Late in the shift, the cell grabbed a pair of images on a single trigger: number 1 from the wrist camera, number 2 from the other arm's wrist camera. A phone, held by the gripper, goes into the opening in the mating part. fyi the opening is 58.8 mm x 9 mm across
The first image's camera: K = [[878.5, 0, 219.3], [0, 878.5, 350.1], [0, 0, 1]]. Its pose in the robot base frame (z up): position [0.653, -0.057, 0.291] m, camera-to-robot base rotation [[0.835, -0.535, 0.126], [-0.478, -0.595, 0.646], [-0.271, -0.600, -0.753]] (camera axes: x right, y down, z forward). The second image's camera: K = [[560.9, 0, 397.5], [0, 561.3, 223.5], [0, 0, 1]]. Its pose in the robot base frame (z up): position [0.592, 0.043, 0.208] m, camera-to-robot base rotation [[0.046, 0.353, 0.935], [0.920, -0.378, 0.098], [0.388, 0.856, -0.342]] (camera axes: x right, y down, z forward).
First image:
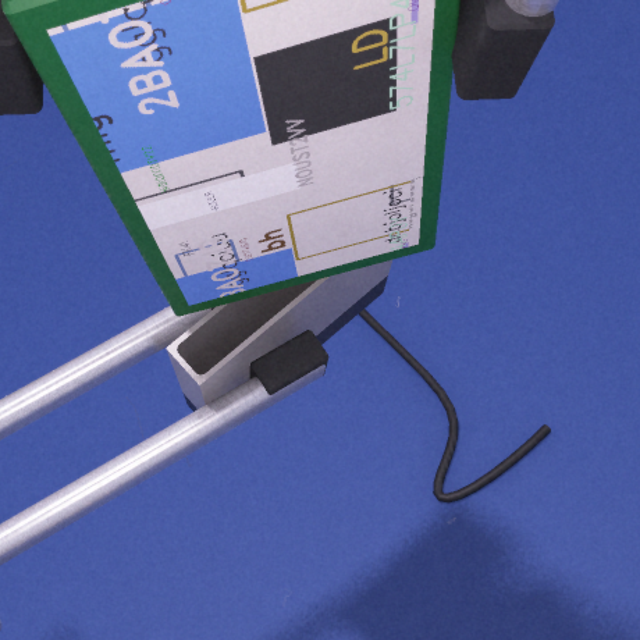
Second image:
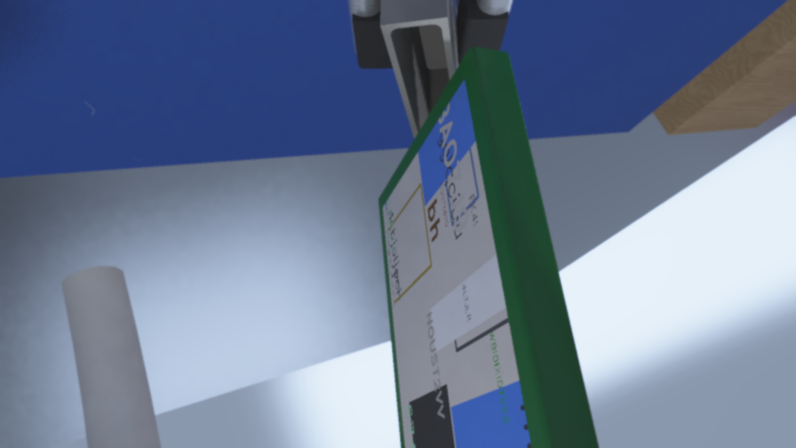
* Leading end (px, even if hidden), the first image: [300, 269]
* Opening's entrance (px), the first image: [288, 279]
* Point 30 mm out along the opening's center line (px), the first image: [289, 215]
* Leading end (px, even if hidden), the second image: [431, 136]
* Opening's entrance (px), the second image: [434, 117]
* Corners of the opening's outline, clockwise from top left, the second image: [388, 29], [440, 23], [463, 173], [430, 176]
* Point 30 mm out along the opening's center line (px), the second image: [437, 247]
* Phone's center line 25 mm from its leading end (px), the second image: [445, 240]
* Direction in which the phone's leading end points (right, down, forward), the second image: [-0.09, -0.90, 0.42]
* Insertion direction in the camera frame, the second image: [0.00, -0.94, 0.35]
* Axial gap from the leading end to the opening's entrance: 3.5 mm
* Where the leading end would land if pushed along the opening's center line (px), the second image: [430, 123]
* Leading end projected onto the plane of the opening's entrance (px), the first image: [299, 275]
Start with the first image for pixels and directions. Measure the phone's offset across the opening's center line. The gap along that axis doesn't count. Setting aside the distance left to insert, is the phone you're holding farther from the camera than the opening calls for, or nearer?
Farther
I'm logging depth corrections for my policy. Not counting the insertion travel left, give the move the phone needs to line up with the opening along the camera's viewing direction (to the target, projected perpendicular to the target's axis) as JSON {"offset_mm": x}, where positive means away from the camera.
{"offset_mm": -0.9}
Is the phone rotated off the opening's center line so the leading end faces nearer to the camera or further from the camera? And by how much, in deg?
2° nearer
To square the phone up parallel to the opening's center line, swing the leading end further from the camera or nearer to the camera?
Further
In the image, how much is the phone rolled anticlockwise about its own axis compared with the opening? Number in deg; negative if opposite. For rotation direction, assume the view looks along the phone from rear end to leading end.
-28
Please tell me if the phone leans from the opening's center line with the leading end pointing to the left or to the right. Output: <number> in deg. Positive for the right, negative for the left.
+7
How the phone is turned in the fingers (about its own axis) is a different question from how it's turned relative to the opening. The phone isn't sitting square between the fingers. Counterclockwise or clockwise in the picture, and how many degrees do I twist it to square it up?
Clockwise, 10°
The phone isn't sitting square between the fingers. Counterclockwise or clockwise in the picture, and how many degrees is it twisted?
Counterclockwise, 10°
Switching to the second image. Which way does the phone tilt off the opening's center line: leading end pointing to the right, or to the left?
Left
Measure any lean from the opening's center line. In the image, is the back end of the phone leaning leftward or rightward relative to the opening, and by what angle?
Rightward, 6°
